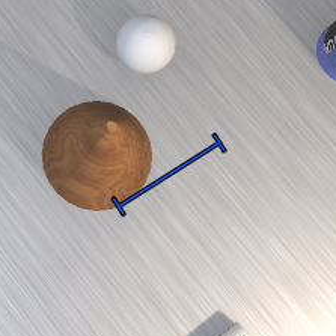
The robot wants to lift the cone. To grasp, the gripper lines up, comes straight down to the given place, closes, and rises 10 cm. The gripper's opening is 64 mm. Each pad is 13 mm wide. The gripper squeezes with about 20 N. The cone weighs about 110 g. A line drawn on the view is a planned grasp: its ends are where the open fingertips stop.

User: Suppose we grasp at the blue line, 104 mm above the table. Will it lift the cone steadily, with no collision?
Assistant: No
